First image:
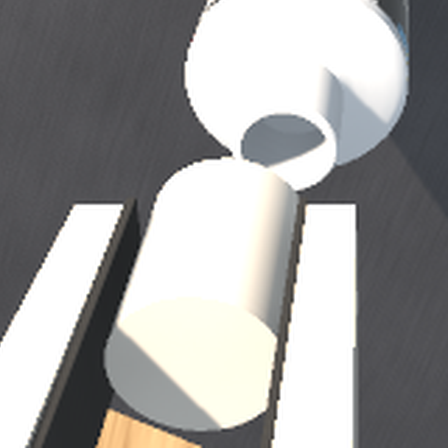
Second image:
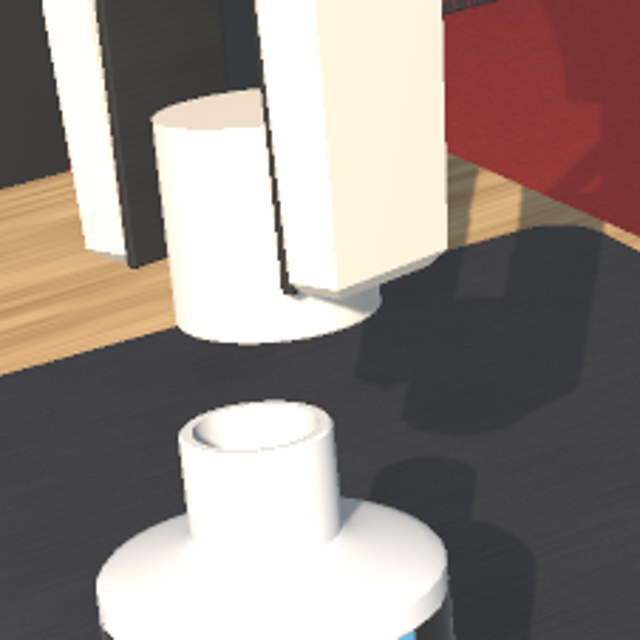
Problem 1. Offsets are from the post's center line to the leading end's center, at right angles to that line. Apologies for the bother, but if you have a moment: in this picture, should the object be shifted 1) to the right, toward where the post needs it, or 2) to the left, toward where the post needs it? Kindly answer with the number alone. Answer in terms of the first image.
1
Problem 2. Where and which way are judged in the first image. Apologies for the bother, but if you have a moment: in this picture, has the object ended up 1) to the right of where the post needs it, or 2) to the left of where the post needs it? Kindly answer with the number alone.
2
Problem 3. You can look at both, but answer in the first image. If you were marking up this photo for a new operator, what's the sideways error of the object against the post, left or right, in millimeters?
Left, 5.9 mm
